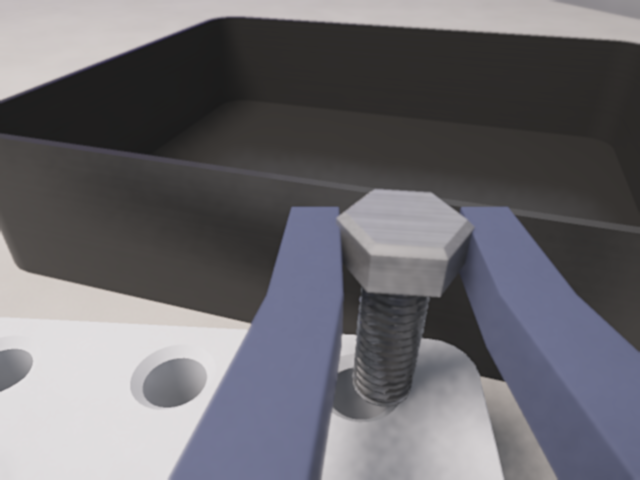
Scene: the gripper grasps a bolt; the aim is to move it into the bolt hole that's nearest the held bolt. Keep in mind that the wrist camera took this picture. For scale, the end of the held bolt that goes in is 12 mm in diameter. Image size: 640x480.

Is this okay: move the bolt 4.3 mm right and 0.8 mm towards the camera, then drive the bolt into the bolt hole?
Not yet. That move goes the wrong way. Shift the bolt 4.3 mm left and 0.8 mm towards the camera. Then push it straight in.

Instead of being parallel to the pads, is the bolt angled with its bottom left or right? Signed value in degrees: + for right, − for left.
-2
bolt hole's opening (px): (359, 385)
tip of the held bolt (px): (381, 383)
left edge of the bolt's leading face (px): (352, 379)
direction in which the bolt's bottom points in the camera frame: [-0.03, 0.83, 0.56]
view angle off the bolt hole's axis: 40 degrees
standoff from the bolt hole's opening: 0.3 mm
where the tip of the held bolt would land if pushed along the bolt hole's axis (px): (381, 384)
